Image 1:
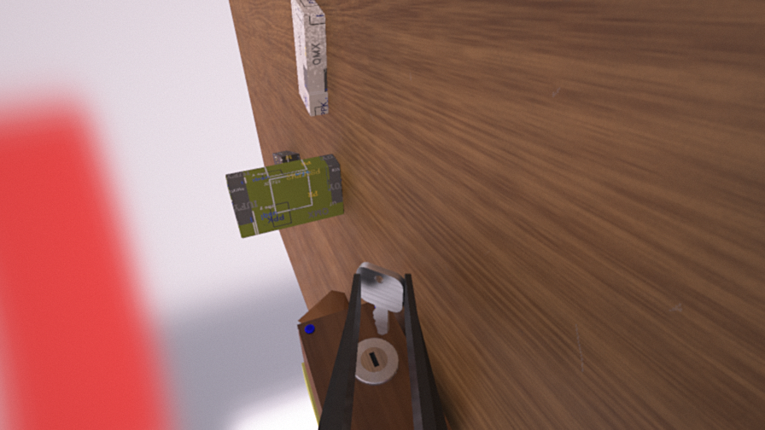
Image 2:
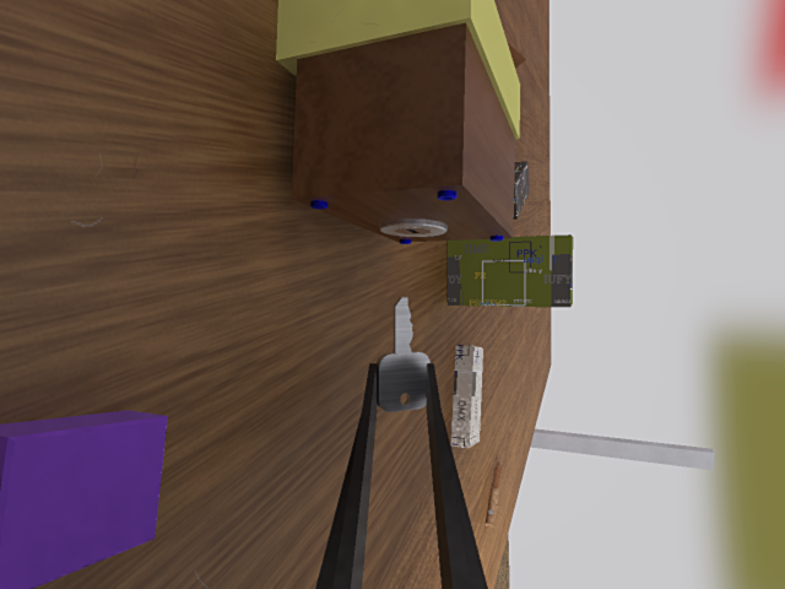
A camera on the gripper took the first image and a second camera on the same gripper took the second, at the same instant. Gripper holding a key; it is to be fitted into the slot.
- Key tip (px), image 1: (380, 332)
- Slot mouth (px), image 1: (374, 359)
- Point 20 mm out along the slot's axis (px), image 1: (374, 336)
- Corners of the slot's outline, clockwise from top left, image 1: (368, 353), (373, 351), (379, 365), (374, 367)
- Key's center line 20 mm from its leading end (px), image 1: (380, 302)
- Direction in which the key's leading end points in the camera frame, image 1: [0.00, 0.78, 0.62]
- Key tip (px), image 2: (403, 297)
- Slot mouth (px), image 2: (413, 231)
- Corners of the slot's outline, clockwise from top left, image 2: (405, 229), (412, 229), (420, 233), (413, 233)
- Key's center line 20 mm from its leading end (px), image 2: (403, 354)
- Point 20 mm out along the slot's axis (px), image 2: (411, 288)
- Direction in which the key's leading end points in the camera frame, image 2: [0.00, -1.00, -0.01]
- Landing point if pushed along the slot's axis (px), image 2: (405, 230)
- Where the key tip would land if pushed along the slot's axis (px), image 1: (379, 360)
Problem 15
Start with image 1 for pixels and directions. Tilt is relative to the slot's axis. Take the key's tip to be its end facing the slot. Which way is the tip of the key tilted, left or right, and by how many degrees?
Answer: Right, 2 degrees
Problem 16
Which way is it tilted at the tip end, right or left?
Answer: right
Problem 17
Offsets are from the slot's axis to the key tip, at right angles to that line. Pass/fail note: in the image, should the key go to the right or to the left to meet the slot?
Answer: To the left
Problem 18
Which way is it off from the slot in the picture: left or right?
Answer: Right
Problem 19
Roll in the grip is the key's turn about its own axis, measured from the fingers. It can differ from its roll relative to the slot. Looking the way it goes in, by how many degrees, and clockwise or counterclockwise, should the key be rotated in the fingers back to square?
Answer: It should be rotated 26° counterclockwise back to square.
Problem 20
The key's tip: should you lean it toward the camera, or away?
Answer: away
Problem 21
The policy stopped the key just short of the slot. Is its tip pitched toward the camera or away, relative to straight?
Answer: Its tip is pitched toward the camera.
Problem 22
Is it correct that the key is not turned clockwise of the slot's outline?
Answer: Yes
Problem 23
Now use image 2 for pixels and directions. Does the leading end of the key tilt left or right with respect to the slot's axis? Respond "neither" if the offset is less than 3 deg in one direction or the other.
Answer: neither
